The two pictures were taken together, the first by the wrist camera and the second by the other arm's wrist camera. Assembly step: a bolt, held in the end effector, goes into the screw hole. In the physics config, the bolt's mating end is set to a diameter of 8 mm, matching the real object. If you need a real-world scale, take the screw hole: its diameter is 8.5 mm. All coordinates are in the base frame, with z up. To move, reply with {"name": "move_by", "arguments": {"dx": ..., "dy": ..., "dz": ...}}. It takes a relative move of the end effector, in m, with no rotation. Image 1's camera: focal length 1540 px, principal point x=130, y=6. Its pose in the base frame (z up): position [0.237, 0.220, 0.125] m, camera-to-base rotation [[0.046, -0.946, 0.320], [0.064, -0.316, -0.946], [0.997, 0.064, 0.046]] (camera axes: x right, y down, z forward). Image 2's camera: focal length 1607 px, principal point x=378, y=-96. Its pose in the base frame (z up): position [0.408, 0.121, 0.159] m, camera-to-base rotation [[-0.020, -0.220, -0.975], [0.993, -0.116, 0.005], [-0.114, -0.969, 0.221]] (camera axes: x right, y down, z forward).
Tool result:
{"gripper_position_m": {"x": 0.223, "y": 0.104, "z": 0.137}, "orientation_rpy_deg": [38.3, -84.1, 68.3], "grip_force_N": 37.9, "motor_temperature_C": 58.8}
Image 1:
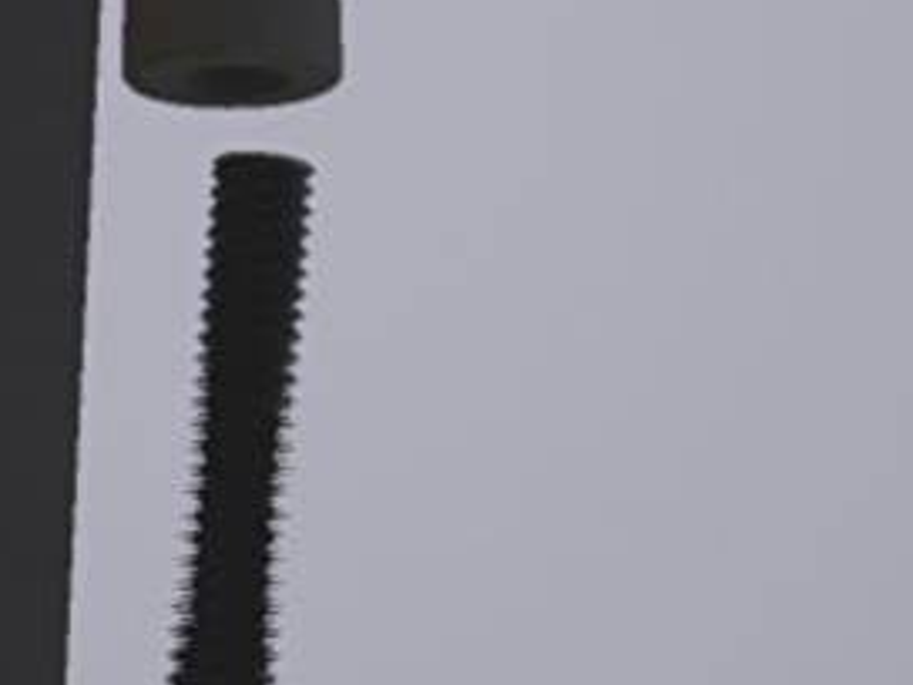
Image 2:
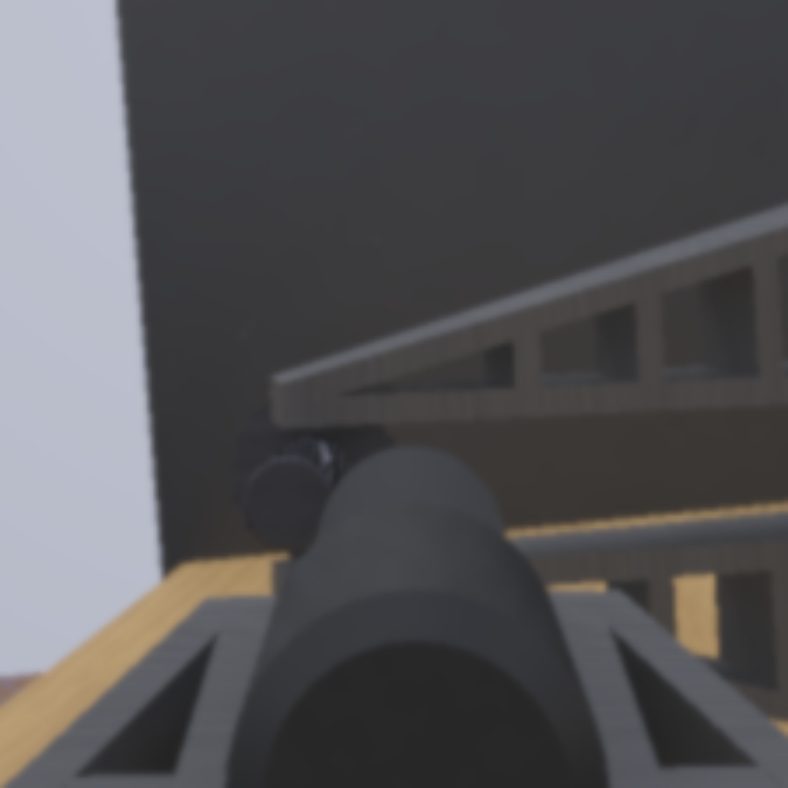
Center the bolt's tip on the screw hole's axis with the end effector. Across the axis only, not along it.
{"name": "move_by", "arguments": {"dx": 0.000, "dy": 0.010, "dz": -0.004}}
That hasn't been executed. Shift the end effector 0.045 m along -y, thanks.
{"name": "move_by", "arguments": {"dx": 0.000, "dy": -0.045, "dz": 0.000}}
